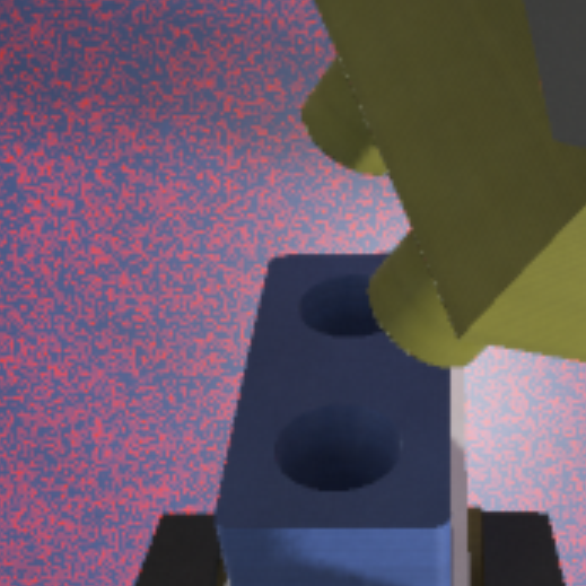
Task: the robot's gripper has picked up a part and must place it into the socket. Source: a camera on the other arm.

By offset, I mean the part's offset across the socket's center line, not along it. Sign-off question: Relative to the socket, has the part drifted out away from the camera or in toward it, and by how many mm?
In toward the camera, 2 mm
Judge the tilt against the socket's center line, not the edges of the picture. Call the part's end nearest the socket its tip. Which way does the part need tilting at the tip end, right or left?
Right
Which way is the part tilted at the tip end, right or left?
Left
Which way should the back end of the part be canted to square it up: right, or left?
It should be canted left.
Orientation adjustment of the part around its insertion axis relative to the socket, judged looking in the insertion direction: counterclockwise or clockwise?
clockwise
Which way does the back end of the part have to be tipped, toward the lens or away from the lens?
Away from the lens
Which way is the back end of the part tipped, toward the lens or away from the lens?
Toward the lens
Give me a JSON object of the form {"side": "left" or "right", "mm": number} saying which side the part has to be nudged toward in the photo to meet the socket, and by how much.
{"side": "left", "mm": 3}
